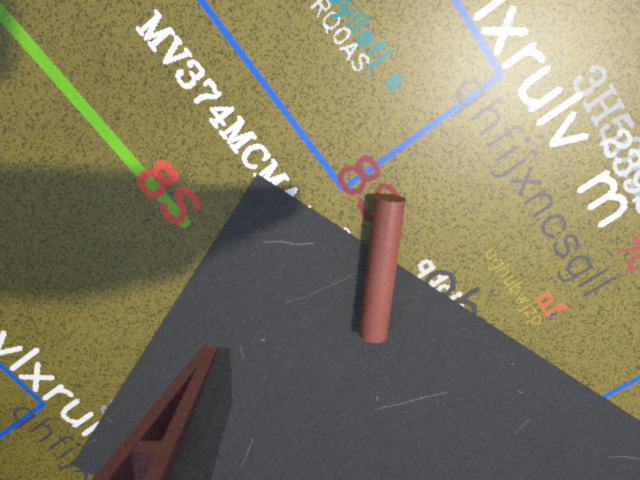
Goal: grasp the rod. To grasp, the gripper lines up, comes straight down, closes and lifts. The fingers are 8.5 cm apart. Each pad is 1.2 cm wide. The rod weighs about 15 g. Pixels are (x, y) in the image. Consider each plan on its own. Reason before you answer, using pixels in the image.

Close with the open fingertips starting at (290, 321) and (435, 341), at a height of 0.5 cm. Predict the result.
Way in: clear.
The fingers overlap it by 1.1 cm from their tips.
Width at the pads: 1.5 cm
Once gripped, the pads press on it head-on.
Weight: about 15 g
Center of mass: (381, 270), 3.9 cm horizontally from the middle of where it's gripped
The pads can hold that.
Answer: It's held firmly, and lifts cleanly.

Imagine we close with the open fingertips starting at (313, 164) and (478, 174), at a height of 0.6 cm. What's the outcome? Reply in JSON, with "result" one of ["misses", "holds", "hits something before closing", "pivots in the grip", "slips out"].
Way in: clear.
Between the pads: nothing. They close 0.8 cm to the side of it.
Answer: {"result": "misses"}

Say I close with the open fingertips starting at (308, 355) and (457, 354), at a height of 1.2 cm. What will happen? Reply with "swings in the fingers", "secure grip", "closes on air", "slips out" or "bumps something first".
Way in: clear.
Between the pads: nothing. They close 0.4 cm to the side of it.
Answer: closes on air
